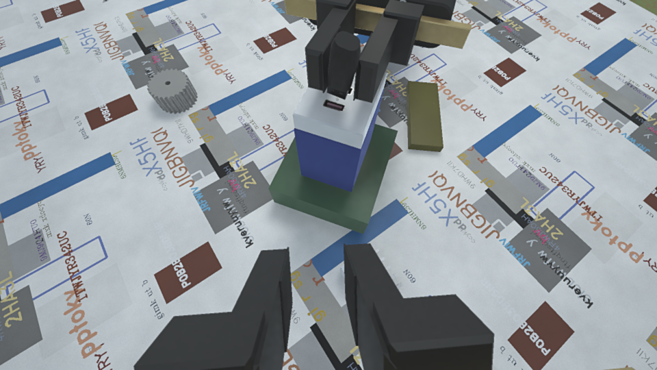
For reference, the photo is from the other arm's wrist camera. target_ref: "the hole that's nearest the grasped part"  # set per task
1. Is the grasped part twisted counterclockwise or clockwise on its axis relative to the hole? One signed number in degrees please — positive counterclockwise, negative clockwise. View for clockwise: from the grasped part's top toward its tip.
0

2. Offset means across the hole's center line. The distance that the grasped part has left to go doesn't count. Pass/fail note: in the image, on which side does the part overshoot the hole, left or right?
Right

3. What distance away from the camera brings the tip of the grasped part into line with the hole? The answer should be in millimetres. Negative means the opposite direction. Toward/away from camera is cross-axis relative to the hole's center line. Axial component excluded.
-4.4

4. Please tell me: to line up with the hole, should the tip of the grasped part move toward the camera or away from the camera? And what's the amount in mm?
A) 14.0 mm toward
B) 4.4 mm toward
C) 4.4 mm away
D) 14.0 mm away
B

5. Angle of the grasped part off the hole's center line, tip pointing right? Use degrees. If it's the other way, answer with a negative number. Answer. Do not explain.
-4

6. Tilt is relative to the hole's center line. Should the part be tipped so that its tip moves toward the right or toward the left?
Its tip should move toward the right.

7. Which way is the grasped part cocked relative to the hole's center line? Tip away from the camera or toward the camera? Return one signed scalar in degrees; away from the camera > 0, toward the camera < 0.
16

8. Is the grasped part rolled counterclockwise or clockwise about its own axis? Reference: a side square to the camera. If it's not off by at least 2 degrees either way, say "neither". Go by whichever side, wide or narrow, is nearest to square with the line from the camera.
clockwise

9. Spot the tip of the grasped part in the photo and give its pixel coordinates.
(337, 93)

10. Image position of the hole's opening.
(334, 105)

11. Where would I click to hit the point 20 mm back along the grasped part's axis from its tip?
(340, 74)

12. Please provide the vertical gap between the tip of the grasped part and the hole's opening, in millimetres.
5.8

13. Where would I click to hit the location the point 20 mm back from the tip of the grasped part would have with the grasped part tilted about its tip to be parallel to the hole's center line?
(338, 65)

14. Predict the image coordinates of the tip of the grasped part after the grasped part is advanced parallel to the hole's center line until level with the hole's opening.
(336, 100)
